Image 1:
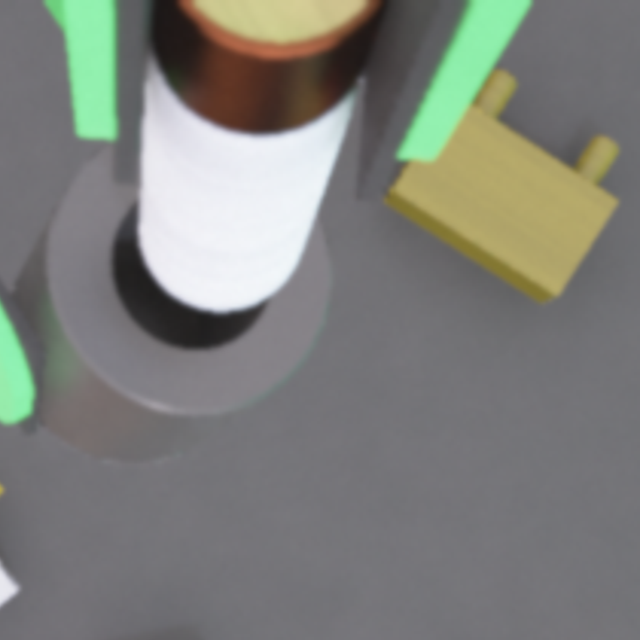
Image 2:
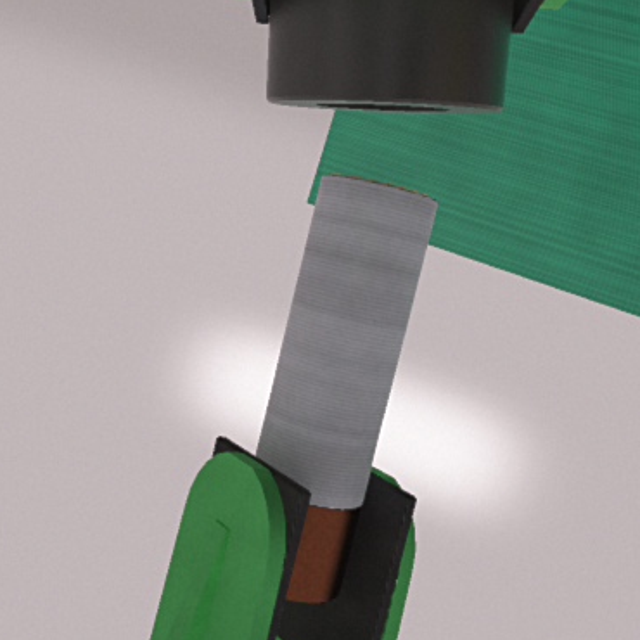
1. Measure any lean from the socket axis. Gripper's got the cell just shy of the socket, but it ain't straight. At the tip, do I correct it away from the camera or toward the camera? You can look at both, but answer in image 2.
Toward
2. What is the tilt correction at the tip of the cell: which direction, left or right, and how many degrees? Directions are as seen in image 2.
Left, 10°
